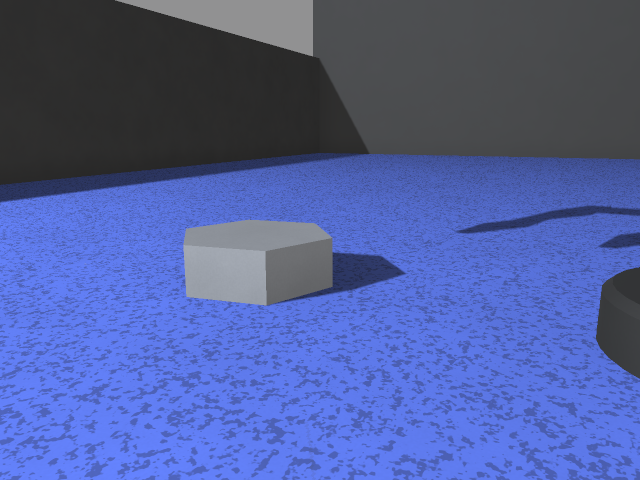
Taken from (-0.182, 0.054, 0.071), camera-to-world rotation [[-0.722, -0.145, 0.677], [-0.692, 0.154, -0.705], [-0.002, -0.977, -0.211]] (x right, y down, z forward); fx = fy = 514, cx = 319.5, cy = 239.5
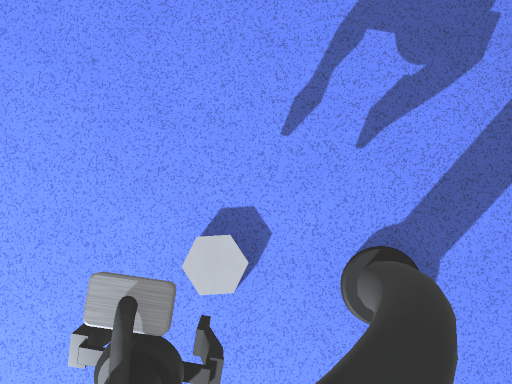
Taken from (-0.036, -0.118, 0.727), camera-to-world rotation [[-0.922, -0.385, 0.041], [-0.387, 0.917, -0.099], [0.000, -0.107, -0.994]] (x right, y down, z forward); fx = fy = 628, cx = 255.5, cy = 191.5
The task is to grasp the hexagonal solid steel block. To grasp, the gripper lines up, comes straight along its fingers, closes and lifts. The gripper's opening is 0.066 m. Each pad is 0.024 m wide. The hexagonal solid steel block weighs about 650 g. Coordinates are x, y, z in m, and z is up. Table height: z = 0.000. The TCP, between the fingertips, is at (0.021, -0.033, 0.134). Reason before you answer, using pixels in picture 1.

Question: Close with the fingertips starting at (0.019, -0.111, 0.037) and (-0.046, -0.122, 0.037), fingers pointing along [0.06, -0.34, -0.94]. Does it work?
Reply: Open fingertips: (259, 196) and (375, 207)
Their height above the table: 0.037 m
Way in: clear.
Between the pads: nothing. They close 0.011 m short of it.
Answer: No.
